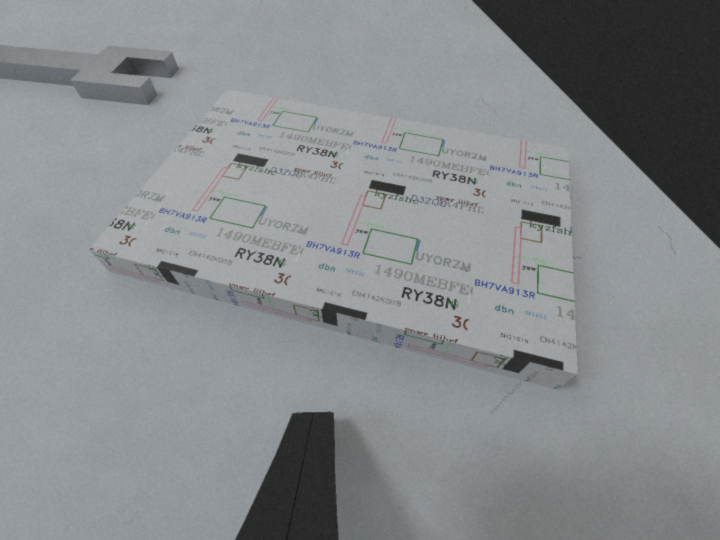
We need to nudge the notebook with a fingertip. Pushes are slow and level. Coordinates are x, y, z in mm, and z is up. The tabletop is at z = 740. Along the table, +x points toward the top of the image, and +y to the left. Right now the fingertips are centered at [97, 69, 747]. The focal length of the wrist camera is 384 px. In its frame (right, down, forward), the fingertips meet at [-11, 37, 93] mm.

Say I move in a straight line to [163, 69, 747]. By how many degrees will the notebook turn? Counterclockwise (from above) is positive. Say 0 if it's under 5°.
-6

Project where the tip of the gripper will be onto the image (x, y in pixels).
[329, 218]

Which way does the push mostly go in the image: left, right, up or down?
up

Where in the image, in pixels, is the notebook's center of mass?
[354, 205]

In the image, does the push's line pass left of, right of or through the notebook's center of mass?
Left of it
